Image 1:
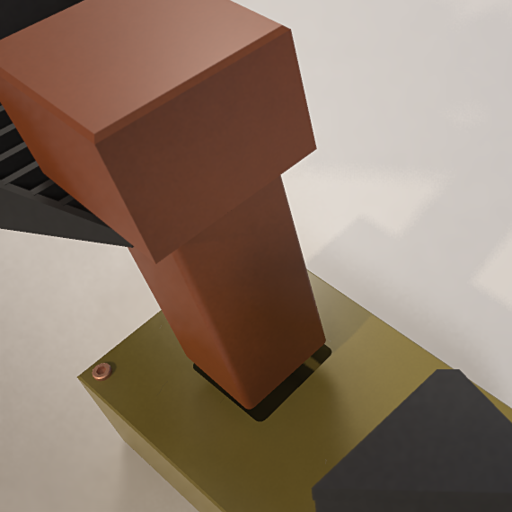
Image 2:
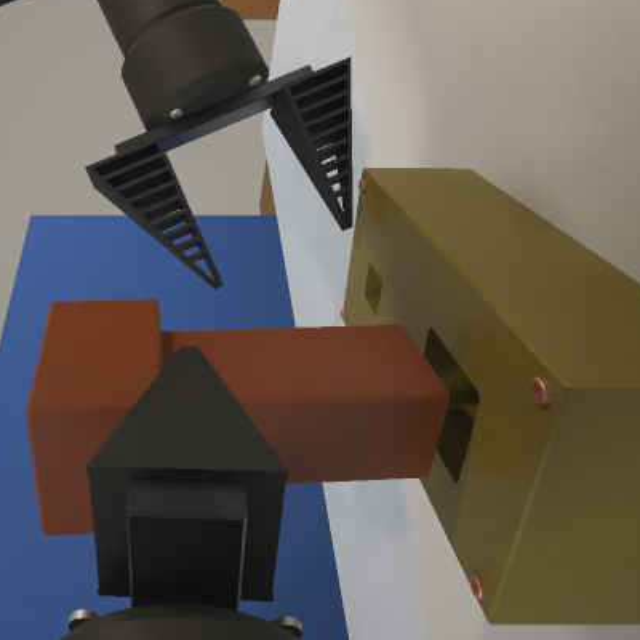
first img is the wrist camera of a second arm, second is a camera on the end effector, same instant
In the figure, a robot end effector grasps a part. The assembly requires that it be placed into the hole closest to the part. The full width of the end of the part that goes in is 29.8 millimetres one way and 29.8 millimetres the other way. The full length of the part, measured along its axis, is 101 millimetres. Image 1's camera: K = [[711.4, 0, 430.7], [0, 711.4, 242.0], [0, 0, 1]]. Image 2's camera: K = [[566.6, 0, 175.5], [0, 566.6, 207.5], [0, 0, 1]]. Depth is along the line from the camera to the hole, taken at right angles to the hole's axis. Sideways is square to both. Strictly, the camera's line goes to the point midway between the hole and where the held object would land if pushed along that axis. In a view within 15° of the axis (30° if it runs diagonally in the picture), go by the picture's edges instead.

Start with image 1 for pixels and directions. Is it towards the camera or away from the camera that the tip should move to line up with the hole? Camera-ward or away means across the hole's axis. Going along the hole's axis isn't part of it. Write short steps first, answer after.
Image 1: tip at (256,346), hole at (262,358)
Image 2: tip at (412,397), hole at (442,401)
Let g be the gap along the axis, d the offset away from image 1's camera, and s the offset to the right in image 1
s ≈ -0.8 mm
In image 1 it looks 4.0 mm out along the axis: 0.55 g + 0.84 d = 4.0
In image 2 it looks 7.5 mm out along the axis: 0.91 g - 0.14 d + 0.38 s = 7.5
Solving: g = 8.5 mm, d = -0.8 mm
So: away

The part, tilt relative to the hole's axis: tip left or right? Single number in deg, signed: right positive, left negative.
+2

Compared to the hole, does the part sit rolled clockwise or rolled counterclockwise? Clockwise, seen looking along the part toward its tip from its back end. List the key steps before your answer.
Across its tip, its midline runs from (215,381) to (294,314)
Matched to the hole, that would run from (216,382) to (292,313)
So it's rolled about 2° clockwise
So: clockwise

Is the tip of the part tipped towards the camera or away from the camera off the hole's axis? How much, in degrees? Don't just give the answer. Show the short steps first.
If it were straight, the part would be seen about 34° from end-on
It's seen about 37° from end-on
Its back end leans 37 - 34 = 3° away from the camera, so its tip points towards the camera
So: towards, 3 degrees

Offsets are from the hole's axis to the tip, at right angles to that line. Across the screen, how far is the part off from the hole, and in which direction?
0.8 mm to the left

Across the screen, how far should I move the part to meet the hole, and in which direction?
0.8 mm to the right
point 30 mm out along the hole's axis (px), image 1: (243,300)
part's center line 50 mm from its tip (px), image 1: (208,228)
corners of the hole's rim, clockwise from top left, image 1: (189,366), (264,300), (334,351), (260,424)
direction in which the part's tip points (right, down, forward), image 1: [0.05, 0.67, 0.74]
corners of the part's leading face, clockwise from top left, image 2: (400,321), (451,395), (426,480), (382,399)
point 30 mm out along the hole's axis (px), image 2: (335,401)
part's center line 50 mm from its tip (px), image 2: (235,404)
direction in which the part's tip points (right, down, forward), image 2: [1.00, -0.01, 0.06]
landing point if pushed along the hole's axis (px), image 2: (442,397)
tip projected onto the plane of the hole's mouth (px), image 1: (261,361)

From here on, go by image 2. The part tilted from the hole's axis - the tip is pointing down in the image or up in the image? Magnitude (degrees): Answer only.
up, 2 degrees

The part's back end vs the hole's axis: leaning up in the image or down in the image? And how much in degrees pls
down, 2 degrees
